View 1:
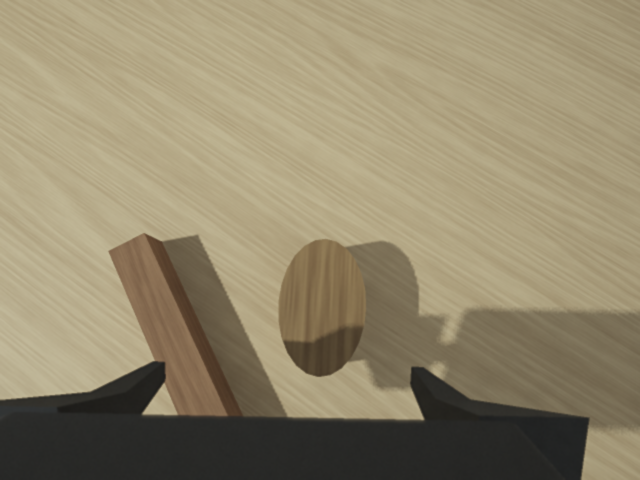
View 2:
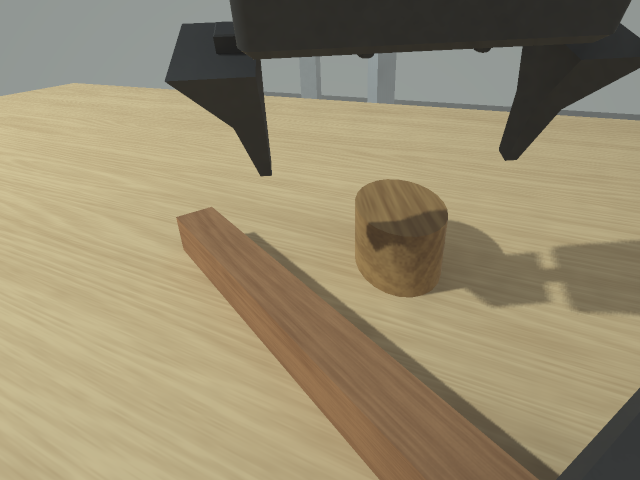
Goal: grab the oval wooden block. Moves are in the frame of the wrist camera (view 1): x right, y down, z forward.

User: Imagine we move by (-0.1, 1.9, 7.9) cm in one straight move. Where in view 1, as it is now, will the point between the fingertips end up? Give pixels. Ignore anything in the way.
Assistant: (298, 350)

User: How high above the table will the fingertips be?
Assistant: -1.5 cm

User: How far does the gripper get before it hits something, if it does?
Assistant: About 4.5 cm

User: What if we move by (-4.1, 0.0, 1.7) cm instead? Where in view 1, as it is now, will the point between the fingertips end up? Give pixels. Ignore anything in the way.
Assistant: (201, 357)

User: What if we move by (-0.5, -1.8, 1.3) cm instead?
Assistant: (279, 319)
